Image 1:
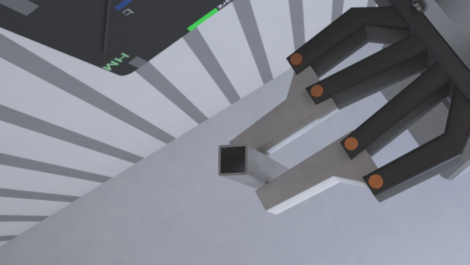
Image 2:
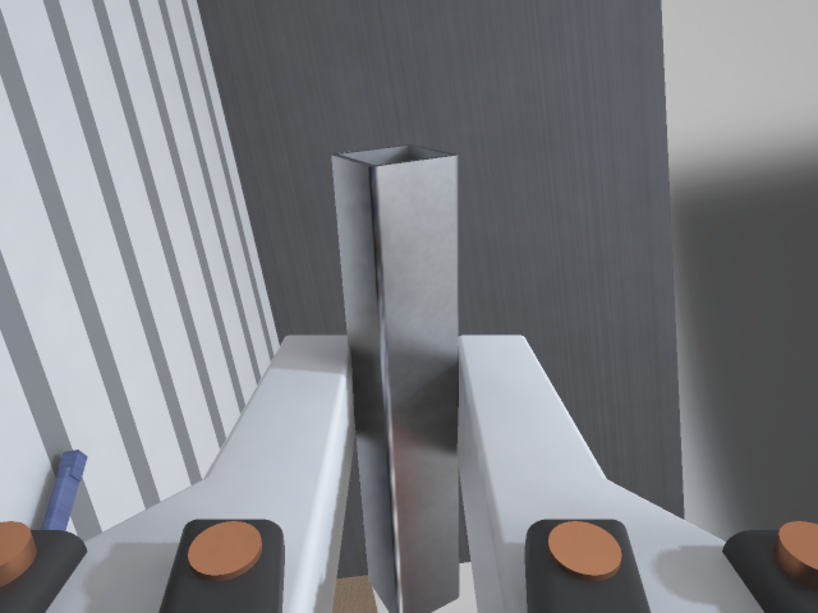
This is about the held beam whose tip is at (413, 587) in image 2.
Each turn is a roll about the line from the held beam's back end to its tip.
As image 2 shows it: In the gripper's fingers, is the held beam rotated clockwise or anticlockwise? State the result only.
Anticlockwise
